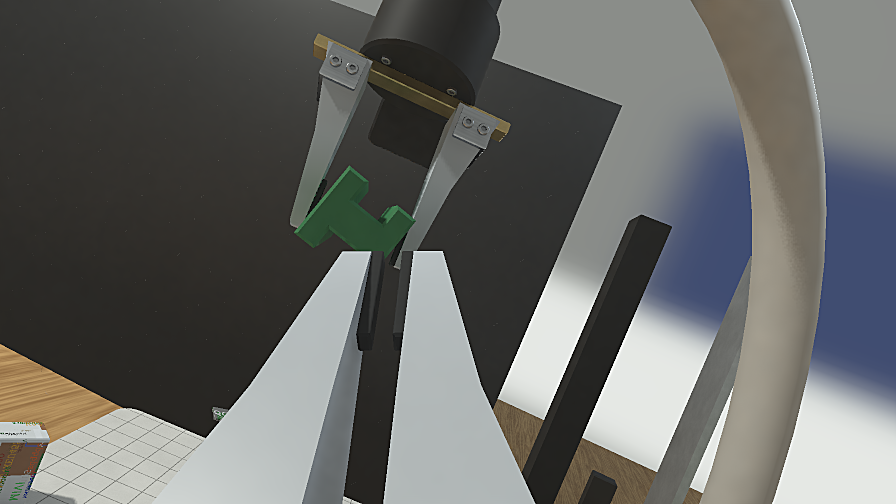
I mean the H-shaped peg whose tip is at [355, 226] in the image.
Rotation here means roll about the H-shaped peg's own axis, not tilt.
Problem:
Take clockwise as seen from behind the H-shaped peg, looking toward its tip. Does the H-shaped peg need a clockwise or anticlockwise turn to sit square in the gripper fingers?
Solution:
Clockwise

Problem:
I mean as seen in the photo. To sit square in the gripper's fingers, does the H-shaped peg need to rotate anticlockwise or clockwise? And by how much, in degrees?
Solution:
17° anticlockwise

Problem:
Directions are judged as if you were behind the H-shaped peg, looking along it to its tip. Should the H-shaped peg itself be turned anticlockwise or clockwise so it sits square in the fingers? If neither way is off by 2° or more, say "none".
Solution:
Clockwise
